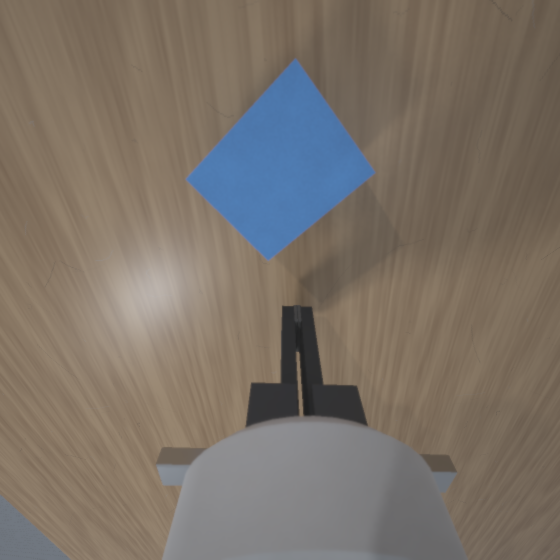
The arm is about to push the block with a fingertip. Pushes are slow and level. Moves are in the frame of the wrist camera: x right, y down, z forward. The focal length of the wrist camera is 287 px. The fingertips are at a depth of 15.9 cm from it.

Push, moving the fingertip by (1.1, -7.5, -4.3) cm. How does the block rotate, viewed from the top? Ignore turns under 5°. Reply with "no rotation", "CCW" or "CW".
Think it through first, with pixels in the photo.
The push goes from (295, 320) to (329, 149).
In the photo, it goes mostly up.
The center of mass is at (280, 168).
The push's line passes right of the center of mass.
Pushing up, right of the center of mass, turns it counterclockwise.
Answer: CCW

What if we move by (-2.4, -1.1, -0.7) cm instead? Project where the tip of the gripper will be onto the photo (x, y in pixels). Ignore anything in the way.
(251, 301)

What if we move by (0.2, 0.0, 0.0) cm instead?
(299, 320)
